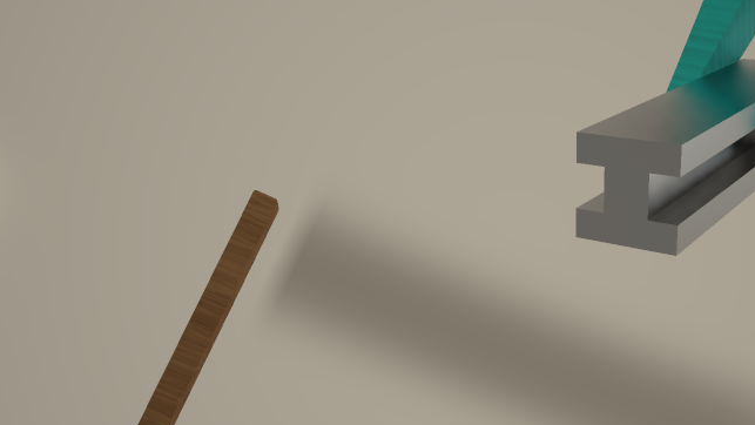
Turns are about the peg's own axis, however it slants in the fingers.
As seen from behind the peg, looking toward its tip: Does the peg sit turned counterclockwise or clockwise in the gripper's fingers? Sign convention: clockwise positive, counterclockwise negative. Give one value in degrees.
6
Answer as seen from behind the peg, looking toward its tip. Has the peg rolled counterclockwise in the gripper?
no
